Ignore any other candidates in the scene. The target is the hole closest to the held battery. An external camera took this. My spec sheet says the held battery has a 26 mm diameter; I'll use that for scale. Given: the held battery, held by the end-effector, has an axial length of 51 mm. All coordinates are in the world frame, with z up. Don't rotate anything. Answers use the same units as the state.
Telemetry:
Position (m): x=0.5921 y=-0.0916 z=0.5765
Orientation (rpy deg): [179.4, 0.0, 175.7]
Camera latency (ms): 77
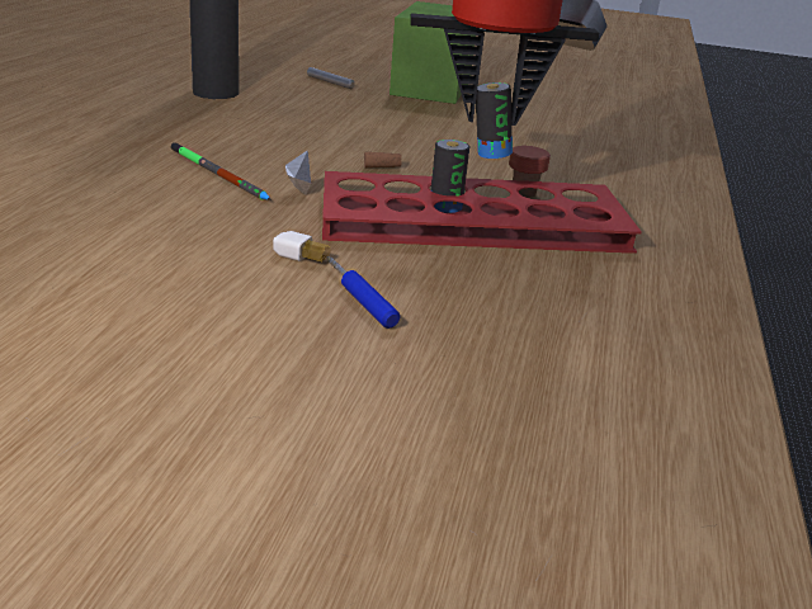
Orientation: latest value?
[179.4, 0.0, 175.7]

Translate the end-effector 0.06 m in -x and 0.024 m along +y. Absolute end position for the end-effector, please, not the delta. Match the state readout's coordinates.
x=0.5321 y=-0.0676 z=0.5765
